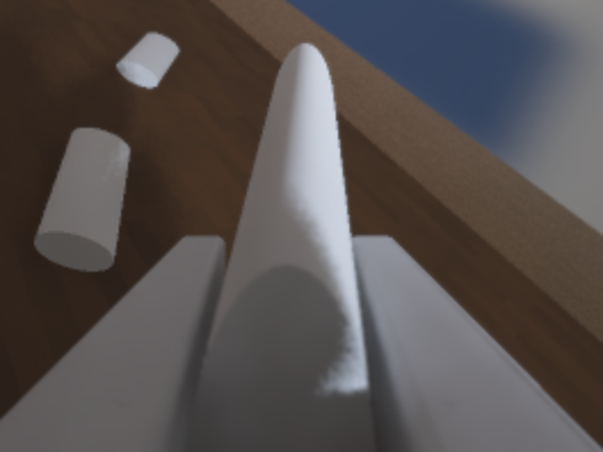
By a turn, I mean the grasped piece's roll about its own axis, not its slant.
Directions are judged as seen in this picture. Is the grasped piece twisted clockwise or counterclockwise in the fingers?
Clockwise
